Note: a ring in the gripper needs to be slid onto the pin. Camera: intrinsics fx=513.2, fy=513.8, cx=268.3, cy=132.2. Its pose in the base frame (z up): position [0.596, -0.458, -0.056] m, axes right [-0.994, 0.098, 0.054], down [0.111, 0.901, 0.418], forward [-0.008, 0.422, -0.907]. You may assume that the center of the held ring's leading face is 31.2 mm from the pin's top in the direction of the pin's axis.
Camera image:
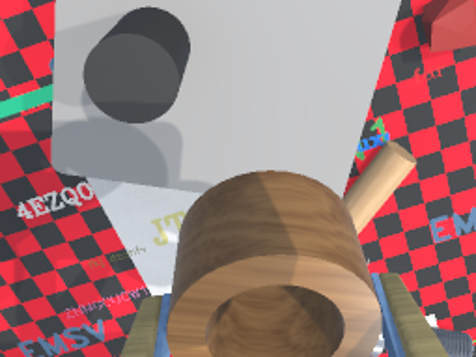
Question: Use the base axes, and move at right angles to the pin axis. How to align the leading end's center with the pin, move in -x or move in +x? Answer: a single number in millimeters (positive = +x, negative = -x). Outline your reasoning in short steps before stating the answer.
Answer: Move right ≈ -32.9 mm, along [-0.95, 0.30, 0.00]
Move away from the camera ≈ -15.8 mm, along [0.30, 0.95, 0.00]
x: -32.9 × -0.95 + -15.8 × 0.3 = 26.5 mm
Answer: +26.5

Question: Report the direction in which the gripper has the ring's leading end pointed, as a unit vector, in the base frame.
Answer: [0.00, -0.09, -1.00]

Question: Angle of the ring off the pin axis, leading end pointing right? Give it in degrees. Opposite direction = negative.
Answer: -2

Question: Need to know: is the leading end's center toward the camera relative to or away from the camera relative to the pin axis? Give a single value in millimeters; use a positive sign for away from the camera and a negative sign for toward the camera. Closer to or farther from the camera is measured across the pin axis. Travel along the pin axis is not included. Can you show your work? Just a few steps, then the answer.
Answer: Leading end at [267, 242], pin at [131, 80]
Gap along the axis ≈ 31.2 mm
Pushed straight on, it lands at [260, 164]
Its miss has a component of 61.3 px away from the camera
Scale that way ≈ 3.88 px/mm
Offset = 61.3 / 3.88 = 15.8 mm
Answer: +15.8

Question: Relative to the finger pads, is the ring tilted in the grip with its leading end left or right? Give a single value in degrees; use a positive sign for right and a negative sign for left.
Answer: 0

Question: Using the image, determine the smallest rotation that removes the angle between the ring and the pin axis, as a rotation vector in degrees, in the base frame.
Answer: [5, 0, 0]

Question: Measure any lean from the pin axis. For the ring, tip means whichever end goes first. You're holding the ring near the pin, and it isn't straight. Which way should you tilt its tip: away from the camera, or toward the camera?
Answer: away

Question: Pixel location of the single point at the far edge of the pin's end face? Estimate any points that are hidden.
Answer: [127, 122]

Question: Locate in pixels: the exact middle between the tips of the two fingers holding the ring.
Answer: [271, 292]

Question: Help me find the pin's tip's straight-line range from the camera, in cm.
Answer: 12.0 cm

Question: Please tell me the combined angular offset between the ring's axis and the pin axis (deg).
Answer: 5°
